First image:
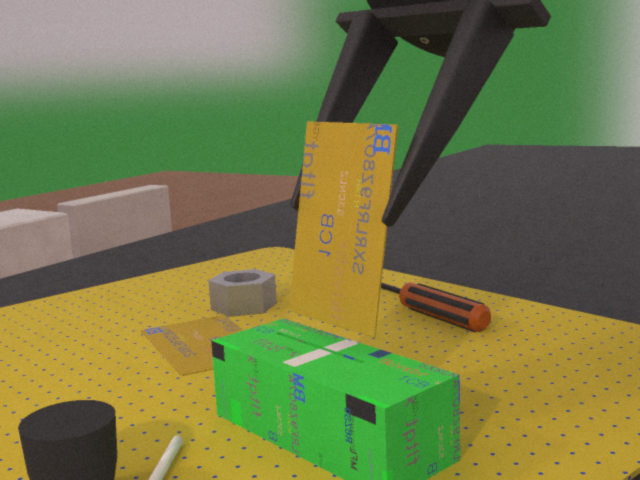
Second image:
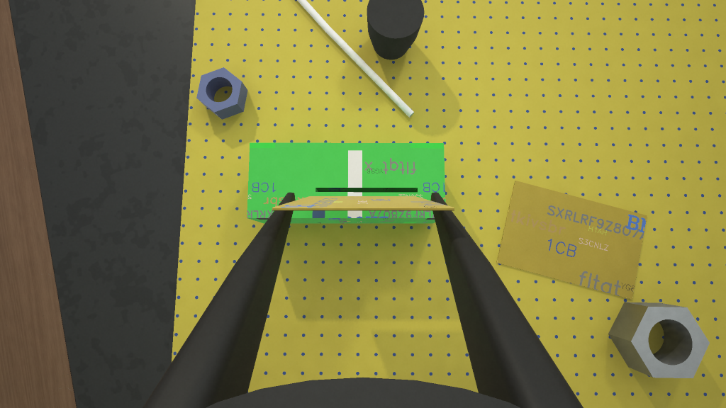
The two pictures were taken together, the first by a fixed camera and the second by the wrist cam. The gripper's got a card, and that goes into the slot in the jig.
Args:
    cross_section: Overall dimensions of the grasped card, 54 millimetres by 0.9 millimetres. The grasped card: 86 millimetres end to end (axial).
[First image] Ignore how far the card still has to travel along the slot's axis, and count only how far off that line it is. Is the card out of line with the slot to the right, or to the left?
right
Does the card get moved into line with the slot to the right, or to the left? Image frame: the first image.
left
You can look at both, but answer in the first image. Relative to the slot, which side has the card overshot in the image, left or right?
Right
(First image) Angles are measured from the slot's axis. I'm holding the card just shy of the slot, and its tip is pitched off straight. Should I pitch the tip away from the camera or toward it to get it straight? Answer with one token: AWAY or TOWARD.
AWAY
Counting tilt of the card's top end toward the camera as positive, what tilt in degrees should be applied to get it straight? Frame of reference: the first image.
7°
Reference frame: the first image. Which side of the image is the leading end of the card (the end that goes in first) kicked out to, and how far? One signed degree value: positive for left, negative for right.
8°
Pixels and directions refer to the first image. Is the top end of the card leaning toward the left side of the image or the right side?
Right side
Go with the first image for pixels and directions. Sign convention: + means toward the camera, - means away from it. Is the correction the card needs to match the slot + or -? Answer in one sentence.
The correction is +.
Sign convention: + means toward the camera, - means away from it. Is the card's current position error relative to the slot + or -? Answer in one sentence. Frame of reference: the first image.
The error is -.
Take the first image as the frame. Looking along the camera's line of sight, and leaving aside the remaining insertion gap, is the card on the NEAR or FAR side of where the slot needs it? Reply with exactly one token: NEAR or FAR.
FAR
